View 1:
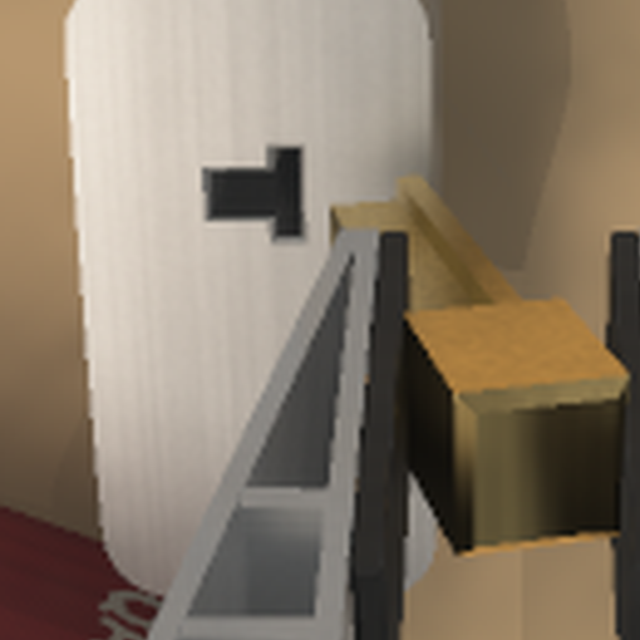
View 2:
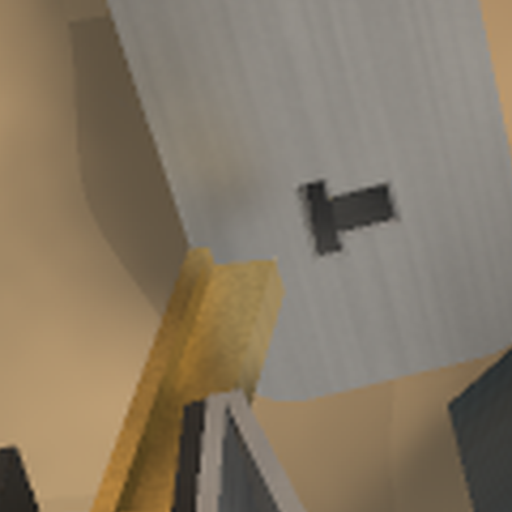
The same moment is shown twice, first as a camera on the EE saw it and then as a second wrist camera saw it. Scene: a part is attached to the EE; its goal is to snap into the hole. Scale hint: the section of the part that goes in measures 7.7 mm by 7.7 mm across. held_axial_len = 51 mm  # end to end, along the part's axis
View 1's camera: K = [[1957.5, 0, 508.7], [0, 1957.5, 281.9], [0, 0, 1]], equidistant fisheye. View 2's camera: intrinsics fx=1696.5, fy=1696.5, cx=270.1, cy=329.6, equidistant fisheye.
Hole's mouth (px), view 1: (254, 194)
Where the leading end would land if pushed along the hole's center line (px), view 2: (235, 239)
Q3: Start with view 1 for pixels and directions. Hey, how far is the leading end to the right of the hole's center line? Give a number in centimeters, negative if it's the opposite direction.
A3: 1.06
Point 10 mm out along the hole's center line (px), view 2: (362, 273)
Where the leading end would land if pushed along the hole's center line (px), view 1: (381, 199)
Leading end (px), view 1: (375, 222)
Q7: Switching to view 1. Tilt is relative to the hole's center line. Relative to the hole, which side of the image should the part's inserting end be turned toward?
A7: Right
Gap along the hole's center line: 0.67 cm
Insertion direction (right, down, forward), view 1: [0.00, -0.33, 0.94]
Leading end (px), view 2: (239, 279)
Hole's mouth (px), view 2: (350, 214)
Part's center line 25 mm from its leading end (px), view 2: (177, 467)
